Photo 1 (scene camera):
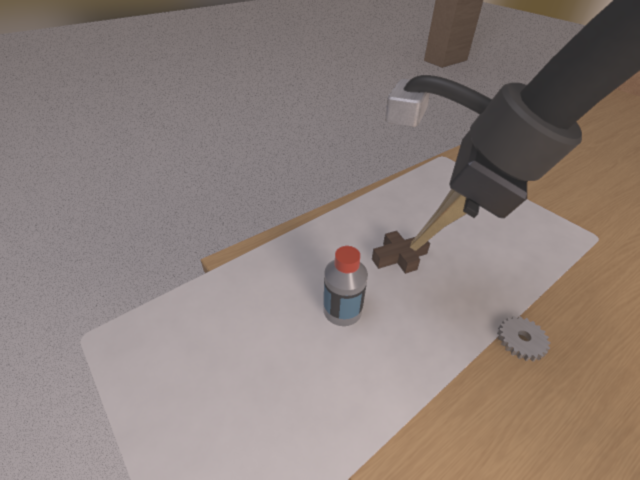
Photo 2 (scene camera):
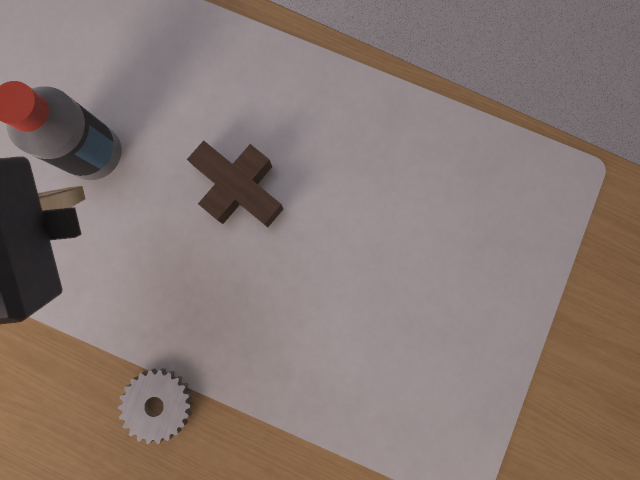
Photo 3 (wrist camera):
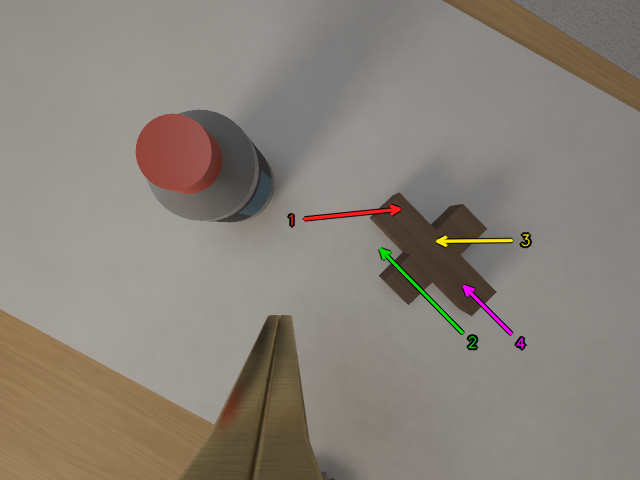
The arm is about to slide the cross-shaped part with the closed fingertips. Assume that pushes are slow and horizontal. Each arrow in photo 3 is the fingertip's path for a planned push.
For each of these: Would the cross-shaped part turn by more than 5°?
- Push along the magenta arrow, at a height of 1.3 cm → No.
